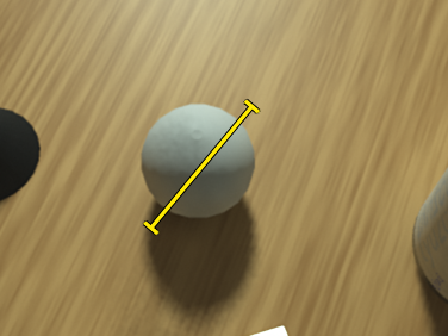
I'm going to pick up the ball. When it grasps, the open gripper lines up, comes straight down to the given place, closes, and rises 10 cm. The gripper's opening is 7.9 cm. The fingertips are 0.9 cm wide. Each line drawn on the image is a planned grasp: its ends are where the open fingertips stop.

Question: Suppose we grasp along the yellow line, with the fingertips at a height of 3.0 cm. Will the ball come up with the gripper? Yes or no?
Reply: Yes
